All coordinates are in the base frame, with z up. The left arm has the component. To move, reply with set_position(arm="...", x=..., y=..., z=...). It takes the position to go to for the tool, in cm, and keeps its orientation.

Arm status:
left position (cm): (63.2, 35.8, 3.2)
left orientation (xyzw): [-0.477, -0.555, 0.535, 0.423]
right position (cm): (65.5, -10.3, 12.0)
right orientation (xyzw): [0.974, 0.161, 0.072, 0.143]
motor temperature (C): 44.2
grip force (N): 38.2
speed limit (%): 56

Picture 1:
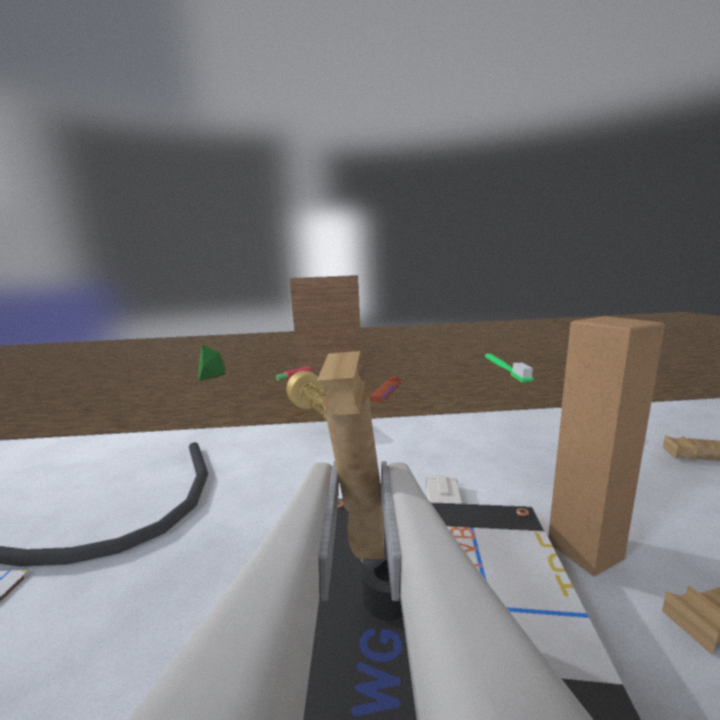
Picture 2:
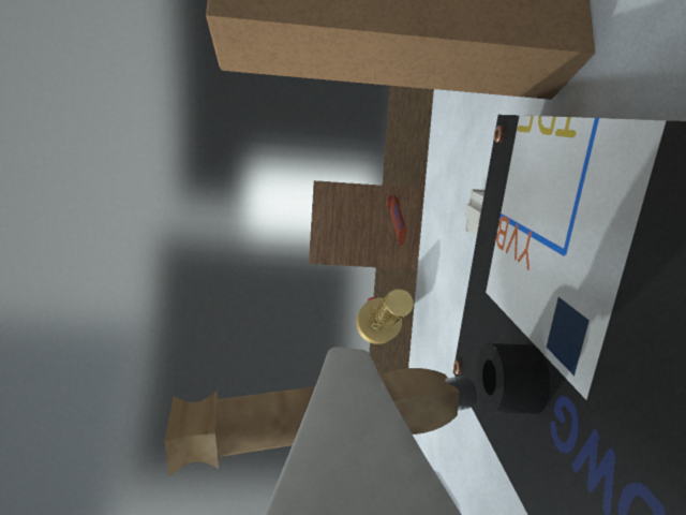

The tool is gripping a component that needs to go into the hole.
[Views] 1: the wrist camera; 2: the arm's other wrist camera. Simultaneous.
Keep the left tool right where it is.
set_position(arm="left", x=63.2, y=35.8, z=3.2)

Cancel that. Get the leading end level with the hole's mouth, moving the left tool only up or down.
set_position(arm="left", x=63.2, y=35.8, z=2.8)
